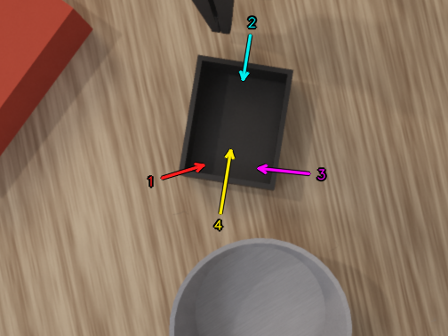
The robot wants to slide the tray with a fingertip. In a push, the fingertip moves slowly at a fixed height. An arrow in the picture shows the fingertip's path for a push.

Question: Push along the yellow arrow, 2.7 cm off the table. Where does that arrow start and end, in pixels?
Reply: From (220, 213) to (230, 150)

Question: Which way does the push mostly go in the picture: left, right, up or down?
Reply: up

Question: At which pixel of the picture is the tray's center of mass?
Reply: (237, 126)

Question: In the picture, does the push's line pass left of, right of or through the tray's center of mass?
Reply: Through it

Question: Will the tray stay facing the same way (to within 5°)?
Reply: Yes.
